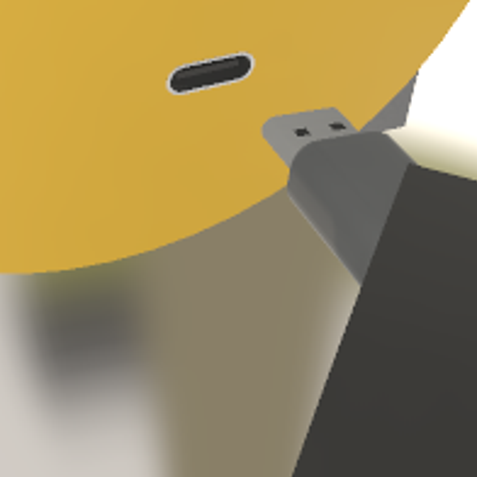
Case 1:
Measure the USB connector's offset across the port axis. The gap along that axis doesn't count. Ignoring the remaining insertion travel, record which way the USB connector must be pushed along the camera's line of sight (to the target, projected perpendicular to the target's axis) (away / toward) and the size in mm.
Toward, 2.8 mm
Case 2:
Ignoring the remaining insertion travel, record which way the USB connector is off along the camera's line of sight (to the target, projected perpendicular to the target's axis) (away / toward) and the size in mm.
Away, 2.8 mm
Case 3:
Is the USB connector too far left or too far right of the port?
right
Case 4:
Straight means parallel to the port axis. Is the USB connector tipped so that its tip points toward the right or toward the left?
Its tip points toward the left.
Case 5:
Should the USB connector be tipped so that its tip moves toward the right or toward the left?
Its tip should move toward the right.
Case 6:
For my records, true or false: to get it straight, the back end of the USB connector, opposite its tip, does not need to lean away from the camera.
False
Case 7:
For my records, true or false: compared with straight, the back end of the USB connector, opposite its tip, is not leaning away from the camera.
True
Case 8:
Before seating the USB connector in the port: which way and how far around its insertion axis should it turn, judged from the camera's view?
counterclockwise 5°
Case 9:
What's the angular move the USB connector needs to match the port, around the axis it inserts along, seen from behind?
5 degrees counterclockwise
